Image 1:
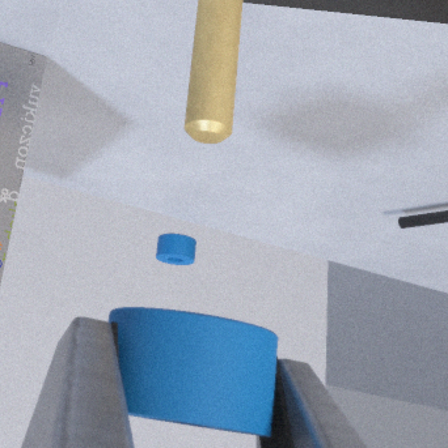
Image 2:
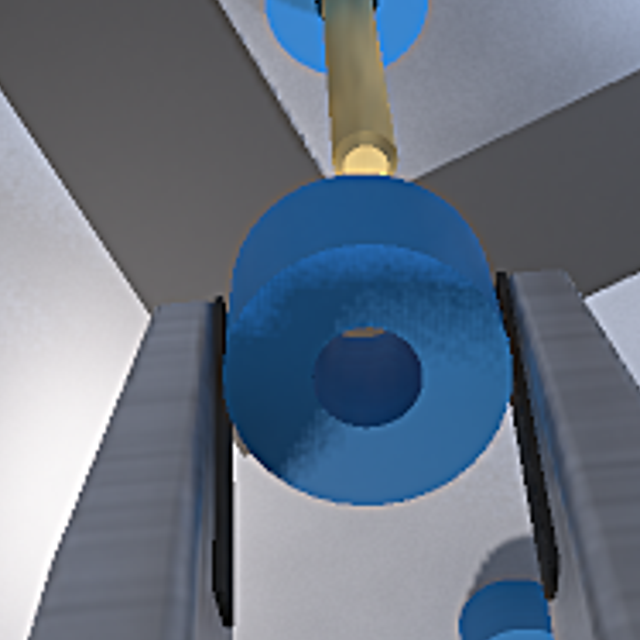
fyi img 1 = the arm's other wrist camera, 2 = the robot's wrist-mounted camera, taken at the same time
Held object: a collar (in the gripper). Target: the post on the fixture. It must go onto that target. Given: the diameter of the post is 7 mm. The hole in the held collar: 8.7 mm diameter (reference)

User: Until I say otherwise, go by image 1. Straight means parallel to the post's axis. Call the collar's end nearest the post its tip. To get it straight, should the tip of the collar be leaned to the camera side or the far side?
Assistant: Lean it 4.0° to the far side.
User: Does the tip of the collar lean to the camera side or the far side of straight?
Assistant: It leans to the camera side, by 4.0°.
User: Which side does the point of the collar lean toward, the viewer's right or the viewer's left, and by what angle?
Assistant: The viewer's right, 1.5°
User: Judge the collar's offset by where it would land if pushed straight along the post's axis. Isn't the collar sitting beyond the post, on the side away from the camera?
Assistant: Yes
